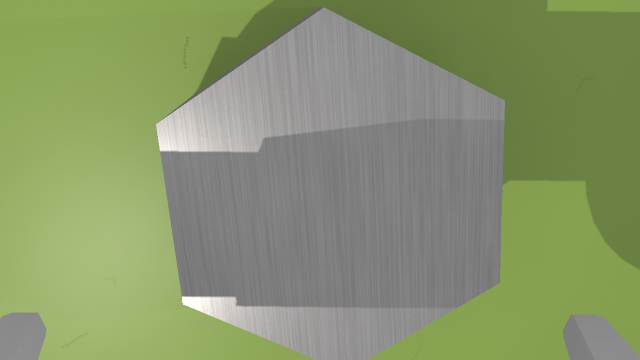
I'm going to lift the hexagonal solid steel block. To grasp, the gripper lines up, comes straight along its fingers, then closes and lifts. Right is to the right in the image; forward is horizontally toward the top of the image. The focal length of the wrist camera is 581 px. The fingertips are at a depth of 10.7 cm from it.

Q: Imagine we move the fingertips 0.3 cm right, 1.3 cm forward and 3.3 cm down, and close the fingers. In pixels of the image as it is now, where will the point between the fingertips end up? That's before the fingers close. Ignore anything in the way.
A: (319, 195)

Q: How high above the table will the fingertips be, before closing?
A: 2.4 cm

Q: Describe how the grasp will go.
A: It's held firmly, and lifts cleanly.

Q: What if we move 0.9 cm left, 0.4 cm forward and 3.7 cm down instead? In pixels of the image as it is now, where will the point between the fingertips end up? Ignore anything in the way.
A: (271, 228)

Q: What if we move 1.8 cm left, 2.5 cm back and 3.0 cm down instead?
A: (236, 346)

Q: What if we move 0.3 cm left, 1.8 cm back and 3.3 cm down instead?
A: (295, 314)

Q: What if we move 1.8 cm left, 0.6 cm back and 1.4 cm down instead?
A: (224, 310)

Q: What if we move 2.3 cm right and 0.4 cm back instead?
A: (431, 337)

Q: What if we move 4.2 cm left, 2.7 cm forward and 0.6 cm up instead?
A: (40, 192)
